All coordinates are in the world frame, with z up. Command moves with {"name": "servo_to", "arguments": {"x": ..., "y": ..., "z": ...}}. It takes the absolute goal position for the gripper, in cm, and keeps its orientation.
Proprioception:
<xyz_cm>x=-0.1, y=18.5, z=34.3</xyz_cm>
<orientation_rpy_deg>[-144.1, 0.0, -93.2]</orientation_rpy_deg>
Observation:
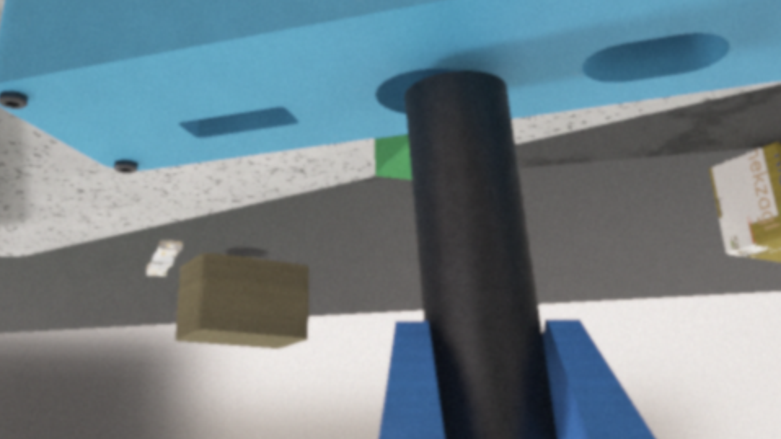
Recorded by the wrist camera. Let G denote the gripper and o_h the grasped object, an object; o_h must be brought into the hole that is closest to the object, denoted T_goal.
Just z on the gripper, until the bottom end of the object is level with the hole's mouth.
{"name": "servo_to", "arguments": {"x": -0.1, "y": 18.5, "z": 34.0}}
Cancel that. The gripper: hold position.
{"name": "servo_to", "arguments": {"x": -0.1, "y": 18.5, "z": 34.3}}
